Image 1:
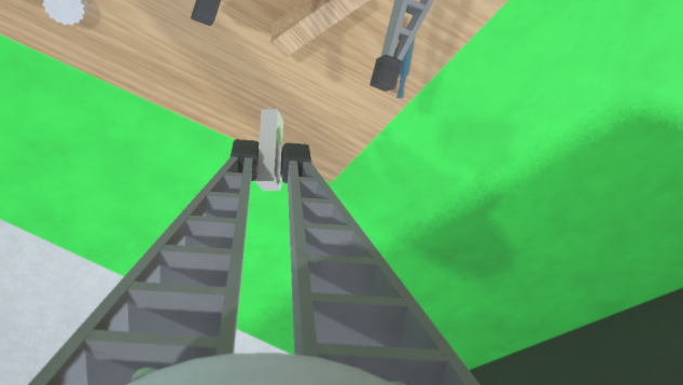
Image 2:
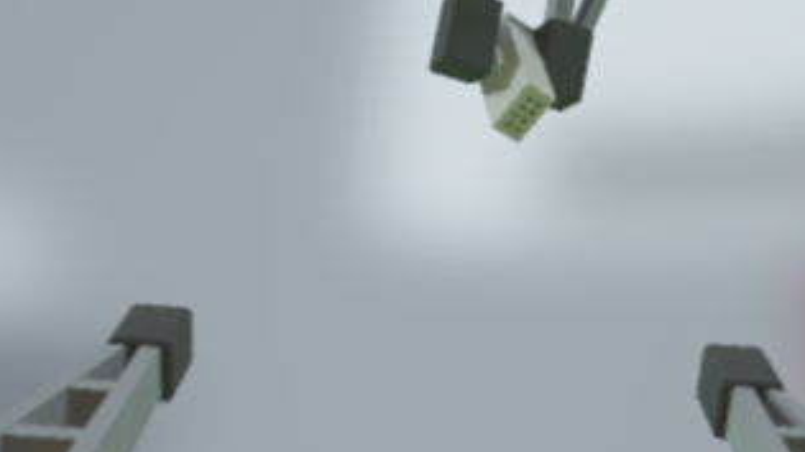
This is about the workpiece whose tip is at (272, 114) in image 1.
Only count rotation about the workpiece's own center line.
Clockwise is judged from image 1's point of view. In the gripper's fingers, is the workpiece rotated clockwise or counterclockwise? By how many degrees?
Counterclockwise, 15°
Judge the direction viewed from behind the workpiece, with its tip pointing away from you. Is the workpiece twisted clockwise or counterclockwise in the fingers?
Counterclockwise
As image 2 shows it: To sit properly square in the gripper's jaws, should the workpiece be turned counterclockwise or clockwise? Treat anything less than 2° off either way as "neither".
Counterclockwise
